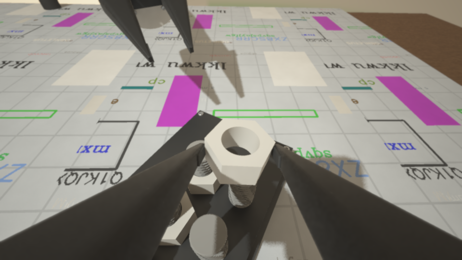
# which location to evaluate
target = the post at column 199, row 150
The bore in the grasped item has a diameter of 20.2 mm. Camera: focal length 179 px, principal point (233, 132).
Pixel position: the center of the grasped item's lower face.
(236, 159)
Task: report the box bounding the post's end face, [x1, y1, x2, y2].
[186, 140, 212, 161]
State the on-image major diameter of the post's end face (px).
26
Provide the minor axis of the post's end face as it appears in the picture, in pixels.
20
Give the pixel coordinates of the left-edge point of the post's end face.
(186, 151)
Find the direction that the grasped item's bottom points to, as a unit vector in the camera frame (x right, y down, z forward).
[-0.11, 0.70, 0.71]
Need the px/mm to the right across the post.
1.4
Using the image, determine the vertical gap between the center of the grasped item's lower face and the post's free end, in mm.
14.2
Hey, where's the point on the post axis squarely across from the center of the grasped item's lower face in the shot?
(196, 137)
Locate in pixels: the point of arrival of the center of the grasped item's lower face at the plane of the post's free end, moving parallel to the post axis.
(236, 172)
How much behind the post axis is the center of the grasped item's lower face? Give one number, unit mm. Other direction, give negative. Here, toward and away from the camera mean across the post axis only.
-20.2
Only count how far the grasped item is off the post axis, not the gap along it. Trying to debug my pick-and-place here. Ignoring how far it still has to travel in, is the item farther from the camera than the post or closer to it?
Closer
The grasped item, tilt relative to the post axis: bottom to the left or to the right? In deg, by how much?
5° left
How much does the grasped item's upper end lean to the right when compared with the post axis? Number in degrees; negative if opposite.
+5
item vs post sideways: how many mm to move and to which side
23.1 mm, left
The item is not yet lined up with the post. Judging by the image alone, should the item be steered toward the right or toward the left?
Toward the left
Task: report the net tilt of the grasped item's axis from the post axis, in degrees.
6
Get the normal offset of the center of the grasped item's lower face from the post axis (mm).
30.7
